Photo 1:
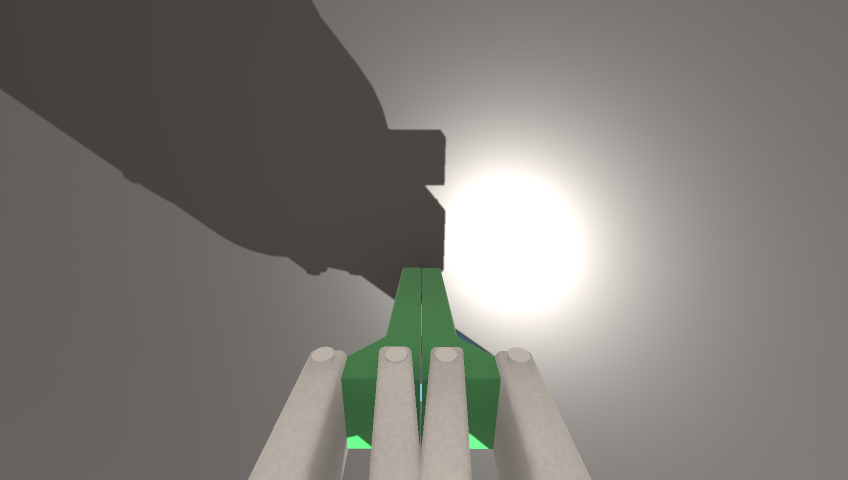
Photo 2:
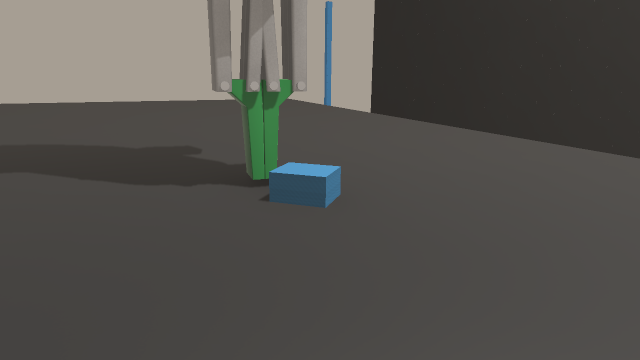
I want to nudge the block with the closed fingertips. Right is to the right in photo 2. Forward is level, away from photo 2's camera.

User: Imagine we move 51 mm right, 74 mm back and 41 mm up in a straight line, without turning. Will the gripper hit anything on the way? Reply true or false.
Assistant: true
